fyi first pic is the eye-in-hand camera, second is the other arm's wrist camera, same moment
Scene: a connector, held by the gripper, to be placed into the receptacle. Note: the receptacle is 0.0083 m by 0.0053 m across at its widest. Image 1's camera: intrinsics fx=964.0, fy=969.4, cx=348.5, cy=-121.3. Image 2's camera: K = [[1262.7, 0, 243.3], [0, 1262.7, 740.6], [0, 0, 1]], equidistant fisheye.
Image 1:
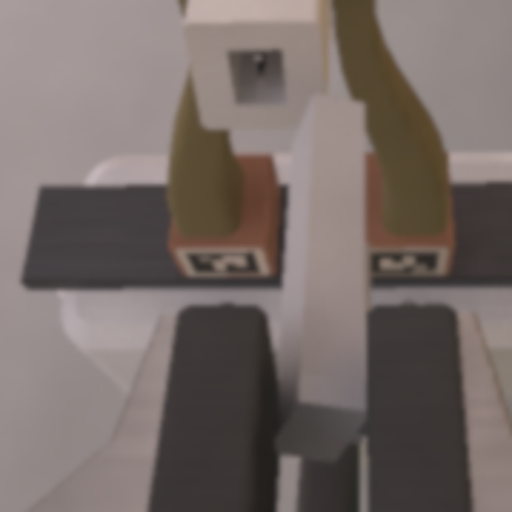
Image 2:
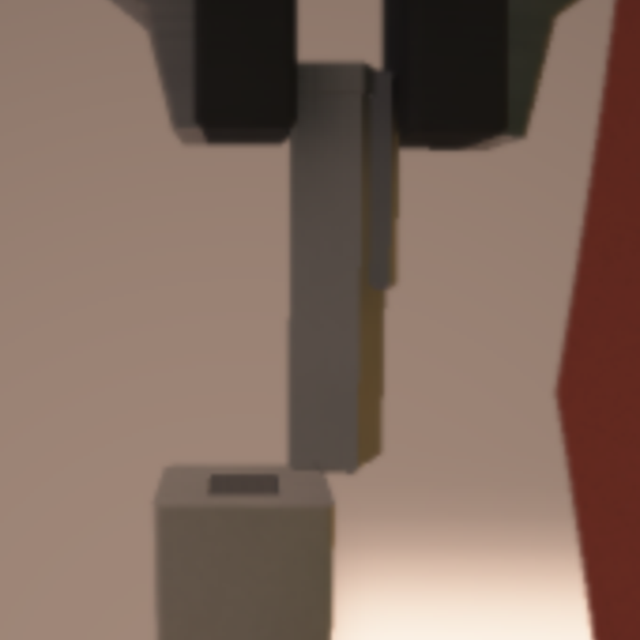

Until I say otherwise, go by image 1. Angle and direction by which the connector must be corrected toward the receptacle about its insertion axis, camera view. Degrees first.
19° counterclockwise
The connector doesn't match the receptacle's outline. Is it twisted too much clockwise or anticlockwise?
clockwise
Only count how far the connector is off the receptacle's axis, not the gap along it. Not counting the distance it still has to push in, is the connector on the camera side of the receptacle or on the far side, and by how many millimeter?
On the far side, 2.9 mm.
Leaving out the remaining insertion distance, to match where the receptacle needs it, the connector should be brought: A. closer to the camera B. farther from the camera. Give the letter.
A
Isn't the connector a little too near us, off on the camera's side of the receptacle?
No
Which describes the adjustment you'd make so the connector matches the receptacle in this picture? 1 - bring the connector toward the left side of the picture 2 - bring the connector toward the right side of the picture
1
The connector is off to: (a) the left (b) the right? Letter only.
b
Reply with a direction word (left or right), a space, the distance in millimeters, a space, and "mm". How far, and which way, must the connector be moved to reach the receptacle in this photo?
left 7.1 mm
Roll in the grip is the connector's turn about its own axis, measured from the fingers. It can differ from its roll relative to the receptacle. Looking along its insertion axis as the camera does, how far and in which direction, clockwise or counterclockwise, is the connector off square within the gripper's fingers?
It's 19° clockwise off square in the fingers.
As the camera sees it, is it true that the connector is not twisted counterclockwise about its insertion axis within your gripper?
Yes
